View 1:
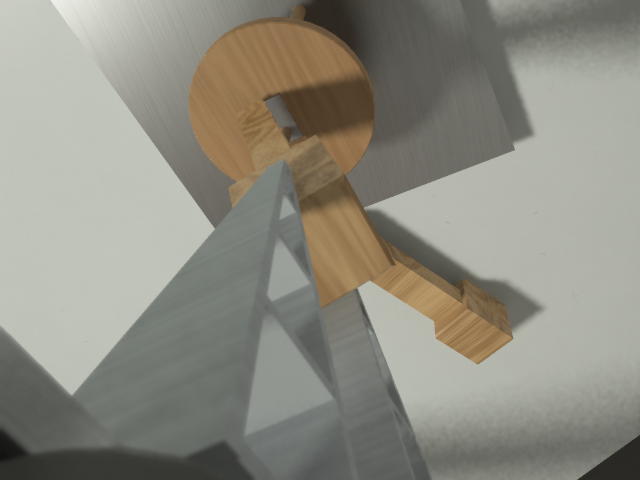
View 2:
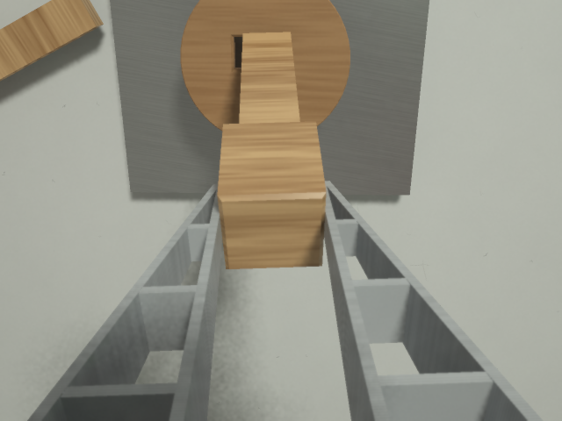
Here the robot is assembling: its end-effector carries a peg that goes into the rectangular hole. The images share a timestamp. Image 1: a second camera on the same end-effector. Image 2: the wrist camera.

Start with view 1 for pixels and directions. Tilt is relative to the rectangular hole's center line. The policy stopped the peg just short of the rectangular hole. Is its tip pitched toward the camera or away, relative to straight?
Its tip is pitched away from the camera.

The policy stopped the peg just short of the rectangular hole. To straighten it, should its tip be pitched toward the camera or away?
Its tip should be pitched toward the camera.

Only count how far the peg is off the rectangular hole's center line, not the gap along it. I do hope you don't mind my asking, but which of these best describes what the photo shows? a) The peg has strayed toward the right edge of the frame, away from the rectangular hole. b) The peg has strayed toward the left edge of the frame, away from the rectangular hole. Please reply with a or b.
b

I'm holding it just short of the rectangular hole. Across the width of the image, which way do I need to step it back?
To the right.

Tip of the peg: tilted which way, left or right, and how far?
11° to the left

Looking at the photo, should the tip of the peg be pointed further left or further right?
It should be pointed further right.

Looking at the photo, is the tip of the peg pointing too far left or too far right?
It's pointing too far left.
